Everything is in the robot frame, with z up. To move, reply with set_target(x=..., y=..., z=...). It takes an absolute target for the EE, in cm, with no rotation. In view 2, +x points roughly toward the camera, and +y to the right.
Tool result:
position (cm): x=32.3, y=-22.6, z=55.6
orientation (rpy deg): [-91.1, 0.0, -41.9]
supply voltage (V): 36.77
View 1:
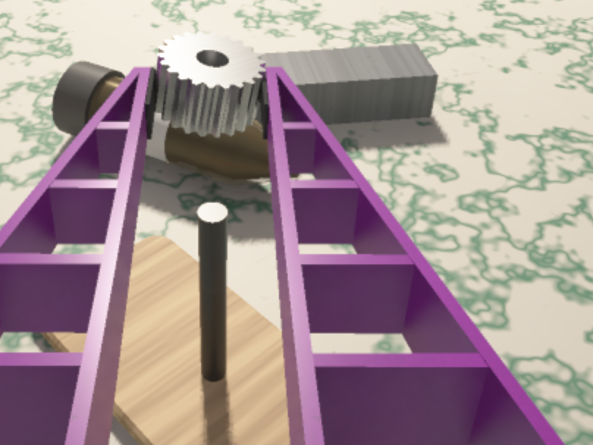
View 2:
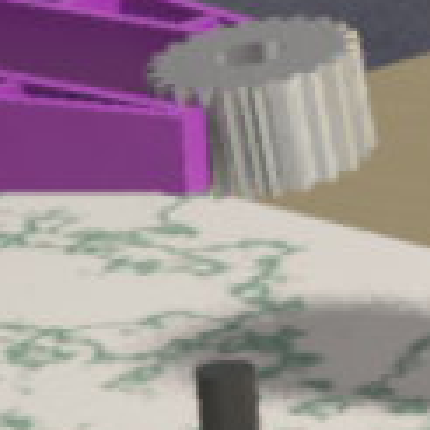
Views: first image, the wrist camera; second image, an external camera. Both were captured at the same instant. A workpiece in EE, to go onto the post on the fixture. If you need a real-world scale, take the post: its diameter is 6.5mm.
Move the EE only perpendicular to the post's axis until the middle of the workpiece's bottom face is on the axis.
set_target(x=32.0, y=-23.2, z=55.6)
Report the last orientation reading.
[-91.1, 0.0, -41.9]
